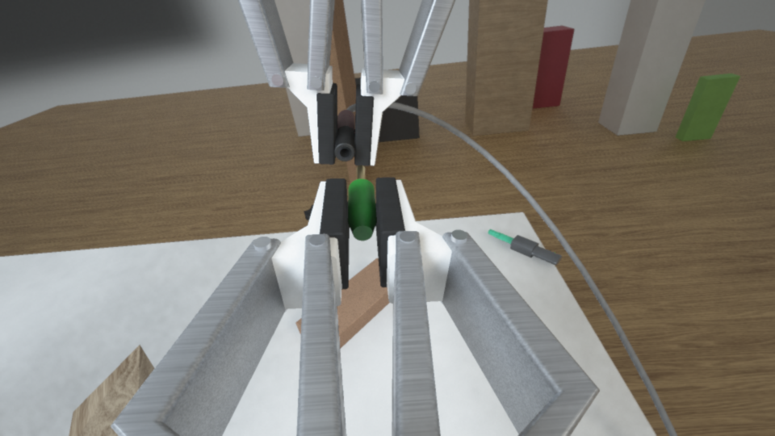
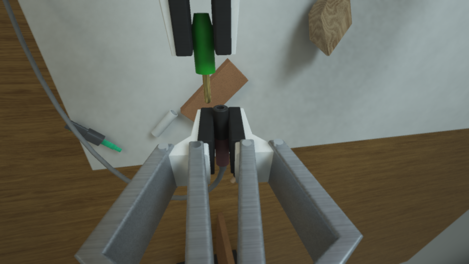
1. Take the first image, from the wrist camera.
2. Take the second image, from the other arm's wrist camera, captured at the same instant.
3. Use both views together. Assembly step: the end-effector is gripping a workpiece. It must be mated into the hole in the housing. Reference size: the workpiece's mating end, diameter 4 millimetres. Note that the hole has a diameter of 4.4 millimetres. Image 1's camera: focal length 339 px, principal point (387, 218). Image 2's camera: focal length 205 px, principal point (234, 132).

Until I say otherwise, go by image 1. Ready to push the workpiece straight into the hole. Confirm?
Not yet. Move the workpiece 7.1 mm left and 7.3 mm to the near side. Then slide it straight in.
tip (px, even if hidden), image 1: (360, 168)
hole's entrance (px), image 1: (344, 152)
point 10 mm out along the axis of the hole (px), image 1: (344, 164)
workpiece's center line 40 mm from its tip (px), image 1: (362, 223)
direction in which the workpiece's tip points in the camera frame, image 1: [-0.08, -0.62, 0.78]
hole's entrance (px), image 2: (220, 107)
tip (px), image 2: (207, 102)
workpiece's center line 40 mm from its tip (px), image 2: (202, 26)
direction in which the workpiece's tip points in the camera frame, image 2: [0.00, 0.85, 0.53]
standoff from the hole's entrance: 0.3 mm
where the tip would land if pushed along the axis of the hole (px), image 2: (207, 102)
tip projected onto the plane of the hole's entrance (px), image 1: (360, 167)
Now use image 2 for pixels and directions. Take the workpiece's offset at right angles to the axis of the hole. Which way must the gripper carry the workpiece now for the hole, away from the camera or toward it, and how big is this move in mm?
Toward the camera, 7.5 mm.
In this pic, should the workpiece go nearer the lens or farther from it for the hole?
Nearer
